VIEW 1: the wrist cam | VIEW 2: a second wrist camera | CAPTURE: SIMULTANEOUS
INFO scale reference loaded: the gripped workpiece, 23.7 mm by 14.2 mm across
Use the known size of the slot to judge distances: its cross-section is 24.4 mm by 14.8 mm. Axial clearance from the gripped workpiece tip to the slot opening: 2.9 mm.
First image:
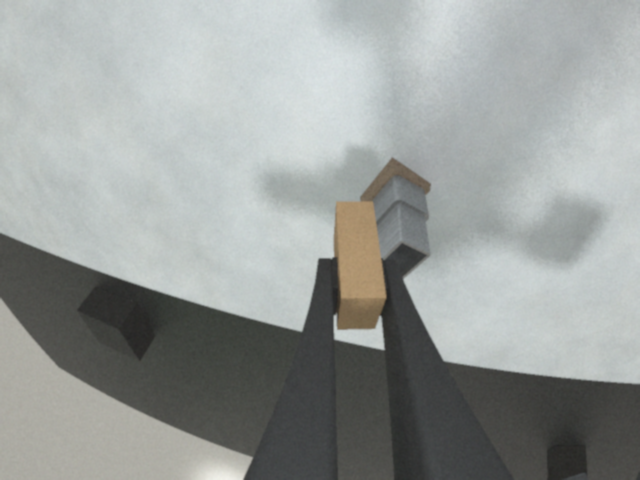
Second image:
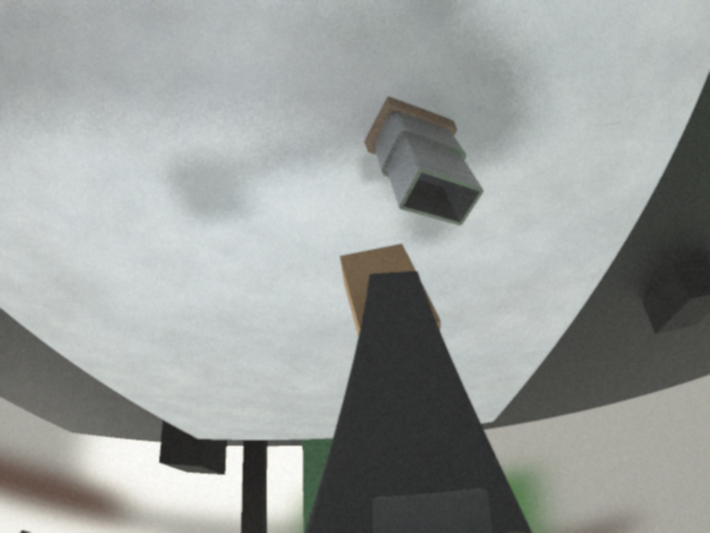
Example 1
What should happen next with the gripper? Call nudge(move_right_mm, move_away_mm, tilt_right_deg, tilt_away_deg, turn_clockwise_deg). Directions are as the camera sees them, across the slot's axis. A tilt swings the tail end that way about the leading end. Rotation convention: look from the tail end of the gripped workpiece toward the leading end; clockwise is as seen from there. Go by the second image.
nudge(31.5, -17.4, -6, 5, 26)

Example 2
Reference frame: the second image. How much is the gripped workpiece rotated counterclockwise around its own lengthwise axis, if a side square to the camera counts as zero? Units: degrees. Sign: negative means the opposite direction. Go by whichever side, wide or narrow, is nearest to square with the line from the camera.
-11.6
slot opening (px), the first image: [398, 263]
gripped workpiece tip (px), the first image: [352, 221]
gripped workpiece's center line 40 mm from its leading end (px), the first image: [359, 310]
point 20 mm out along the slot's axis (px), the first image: [400, 299]
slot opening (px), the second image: [442, 198]
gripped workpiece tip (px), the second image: [372, 264]
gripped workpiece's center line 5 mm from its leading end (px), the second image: [375, 272]
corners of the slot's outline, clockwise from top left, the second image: [421, 172], [480, 191], [460, 222], [402, 206]
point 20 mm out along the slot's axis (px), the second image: [459, 235]
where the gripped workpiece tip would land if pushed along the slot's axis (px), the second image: [371, 259]
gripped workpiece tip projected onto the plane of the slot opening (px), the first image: [352, 217]
